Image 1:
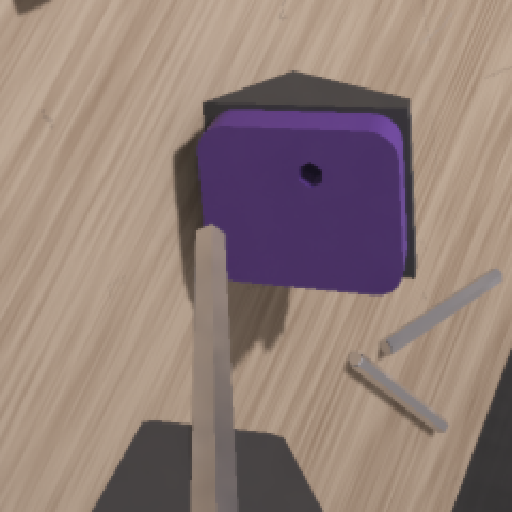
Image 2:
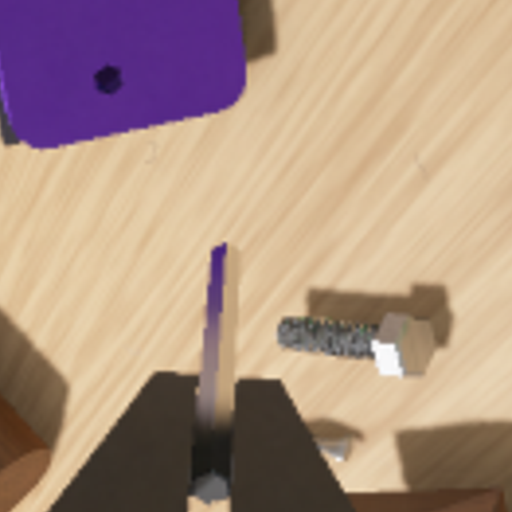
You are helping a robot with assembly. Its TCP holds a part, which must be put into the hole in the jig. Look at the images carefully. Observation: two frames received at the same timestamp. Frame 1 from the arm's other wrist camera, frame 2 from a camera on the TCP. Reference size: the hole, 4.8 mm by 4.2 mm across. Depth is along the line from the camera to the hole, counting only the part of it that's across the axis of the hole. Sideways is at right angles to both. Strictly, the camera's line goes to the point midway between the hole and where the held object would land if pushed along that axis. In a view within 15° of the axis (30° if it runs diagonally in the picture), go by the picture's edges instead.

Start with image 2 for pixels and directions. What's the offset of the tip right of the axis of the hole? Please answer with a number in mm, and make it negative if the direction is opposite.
6
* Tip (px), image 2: [225, 256]
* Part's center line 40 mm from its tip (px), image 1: [212, 465]
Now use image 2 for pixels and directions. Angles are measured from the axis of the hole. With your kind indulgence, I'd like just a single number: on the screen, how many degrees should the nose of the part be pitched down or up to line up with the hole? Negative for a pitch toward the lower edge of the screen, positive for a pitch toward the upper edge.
-3°
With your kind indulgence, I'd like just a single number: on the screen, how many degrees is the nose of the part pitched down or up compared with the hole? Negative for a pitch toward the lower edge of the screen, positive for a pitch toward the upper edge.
+3°
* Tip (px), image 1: [209, 238]
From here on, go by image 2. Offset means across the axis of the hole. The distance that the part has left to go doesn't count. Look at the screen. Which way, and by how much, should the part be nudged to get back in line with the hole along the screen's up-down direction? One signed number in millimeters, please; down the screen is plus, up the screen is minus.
-10 mm
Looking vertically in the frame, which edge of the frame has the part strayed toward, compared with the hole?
The bottom edge
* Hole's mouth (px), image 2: [108, 80]
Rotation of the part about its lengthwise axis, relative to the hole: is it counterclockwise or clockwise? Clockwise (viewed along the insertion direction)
Clockwise
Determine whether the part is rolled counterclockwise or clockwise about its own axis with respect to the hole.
Clockwise
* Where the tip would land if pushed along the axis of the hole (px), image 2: [148, 141]
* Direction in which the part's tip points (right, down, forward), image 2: [0.02, -0.43, 0.90]
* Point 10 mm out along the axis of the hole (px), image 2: [121, 99]
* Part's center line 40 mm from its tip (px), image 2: [213, 439]
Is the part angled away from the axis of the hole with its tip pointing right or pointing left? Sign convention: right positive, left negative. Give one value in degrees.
17
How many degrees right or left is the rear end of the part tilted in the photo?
17° left.
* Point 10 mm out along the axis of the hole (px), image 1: [299, 199]
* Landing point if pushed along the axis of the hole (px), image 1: [282, 116]
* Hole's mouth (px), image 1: [310, 175]
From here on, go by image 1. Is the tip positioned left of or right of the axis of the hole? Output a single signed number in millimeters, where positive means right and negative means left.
-9
